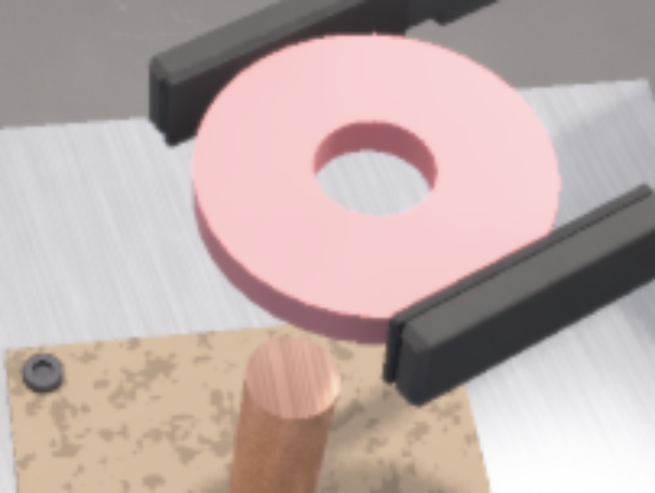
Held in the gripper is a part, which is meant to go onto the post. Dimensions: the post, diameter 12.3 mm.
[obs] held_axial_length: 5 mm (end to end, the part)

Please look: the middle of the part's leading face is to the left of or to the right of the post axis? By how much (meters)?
Right, 0.0049 m

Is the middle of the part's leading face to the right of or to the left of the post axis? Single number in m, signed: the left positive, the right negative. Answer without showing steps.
-0.0049

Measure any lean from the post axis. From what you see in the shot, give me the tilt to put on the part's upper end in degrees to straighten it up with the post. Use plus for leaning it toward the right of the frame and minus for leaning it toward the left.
3°

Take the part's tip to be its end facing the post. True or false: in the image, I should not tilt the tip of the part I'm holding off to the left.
False

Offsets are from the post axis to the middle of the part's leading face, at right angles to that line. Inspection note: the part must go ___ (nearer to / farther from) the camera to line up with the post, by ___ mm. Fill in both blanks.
Nearer to, 1.7 mm

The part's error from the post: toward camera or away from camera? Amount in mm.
Away from camera, 1.7 mm.
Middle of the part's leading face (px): [370, 197]
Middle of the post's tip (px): [292, 377]
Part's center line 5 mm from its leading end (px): [374, 170]
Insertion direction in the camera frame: [-0.02, 0.59, 0.81]
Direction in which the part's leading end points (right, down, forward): [0.02, 0.63, 0.77]

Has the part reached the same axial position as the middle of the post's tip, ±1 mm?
No
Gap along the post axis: 0.0391 m
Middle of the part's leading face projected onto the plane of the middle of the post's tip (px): [332, 373]
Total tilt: 4°
